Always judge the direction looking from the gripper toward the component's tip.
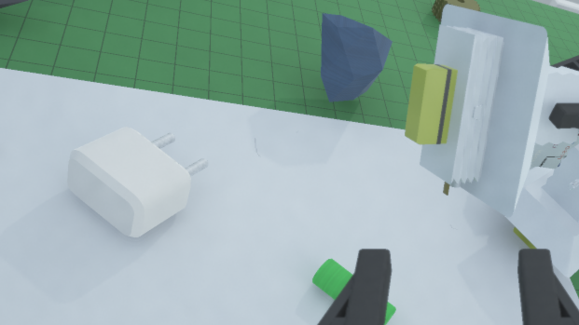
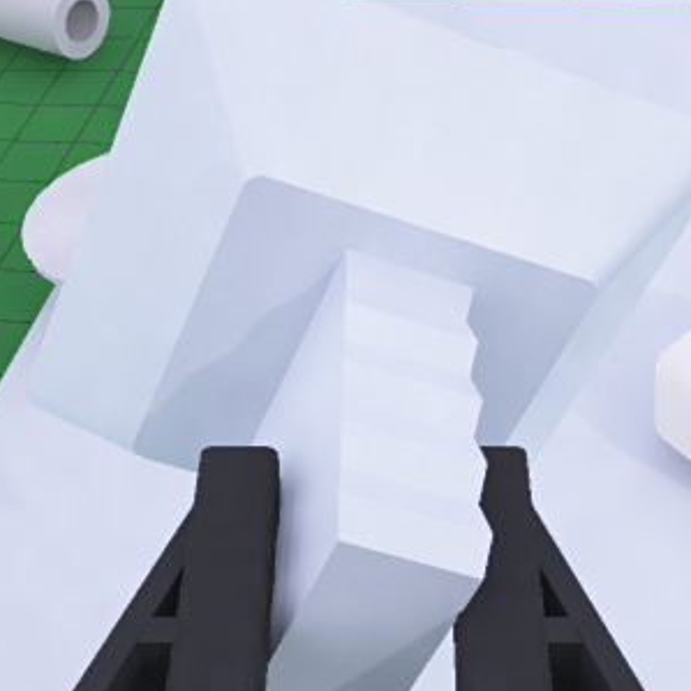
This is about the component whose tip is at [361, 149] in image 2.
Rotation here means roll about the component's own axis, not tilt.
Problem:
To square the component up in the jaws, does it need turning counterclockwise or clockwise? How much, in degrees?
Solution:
counterclockwise, 22°
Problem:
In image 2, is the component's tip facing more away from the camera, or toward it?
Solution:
away
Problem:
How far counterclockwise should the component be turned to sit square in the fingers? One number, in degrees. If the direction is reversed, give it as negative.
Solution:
+22
